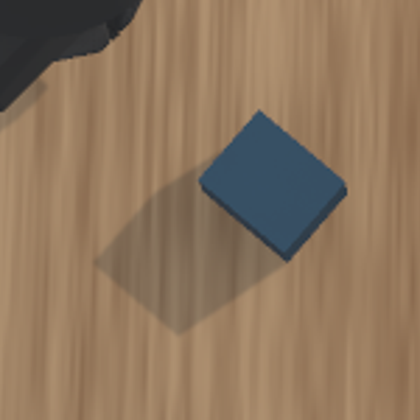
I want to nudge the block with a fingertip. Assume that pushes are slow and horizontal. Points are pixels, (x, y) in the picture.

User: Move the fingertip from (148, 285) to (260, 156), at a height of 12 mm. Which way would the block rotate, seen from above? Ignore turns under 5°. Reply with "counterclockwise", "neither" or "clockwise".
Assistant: clockwise
